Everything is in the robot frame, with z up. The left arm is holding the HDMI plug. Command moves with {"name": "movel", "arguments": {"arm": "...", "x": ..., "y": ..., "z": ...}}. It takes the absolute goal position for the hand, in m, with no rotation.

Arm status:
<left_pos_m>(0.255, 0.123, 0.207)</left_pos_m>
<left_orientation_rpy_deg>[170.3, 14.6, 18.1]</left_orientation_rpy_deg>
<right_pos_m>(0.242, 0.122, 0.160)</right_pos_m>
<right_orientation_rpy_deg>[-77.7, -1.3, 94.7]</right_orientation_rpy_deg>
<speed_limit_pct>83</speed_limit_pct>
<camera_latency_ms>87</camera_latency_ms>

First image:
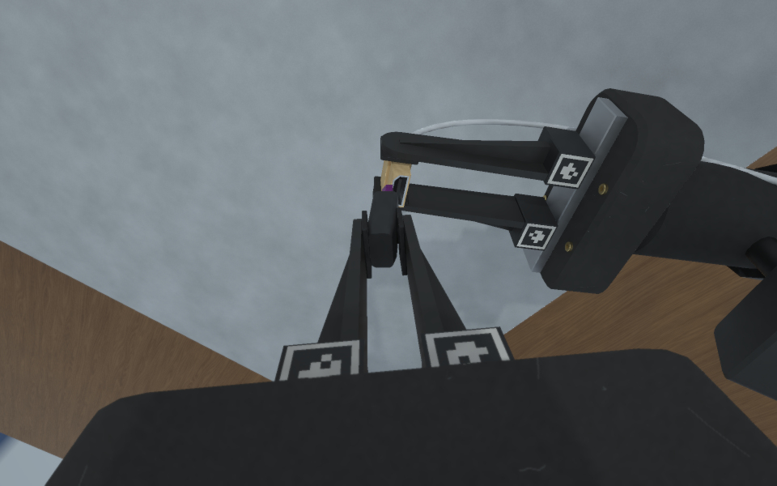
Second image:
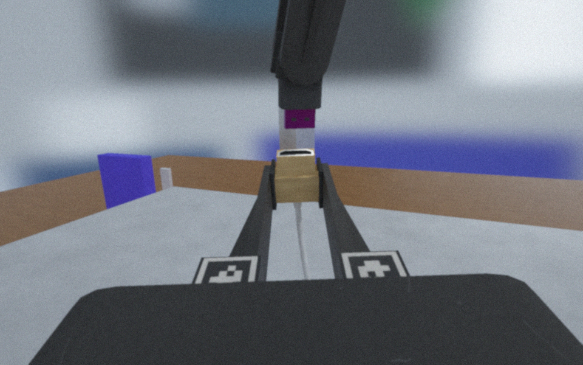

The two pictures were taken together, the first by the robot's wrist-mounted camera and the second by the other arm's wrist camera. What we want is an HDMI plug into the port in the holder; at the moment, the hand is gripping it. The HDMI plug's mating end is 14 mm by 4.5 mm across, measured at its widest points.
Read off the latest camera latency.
87 ms
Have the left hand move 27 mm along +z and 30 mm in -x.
{"name": "movel", "arguments": {"arm": "left", "x": 0.225, "y": 0.123, "z": 0.234}}
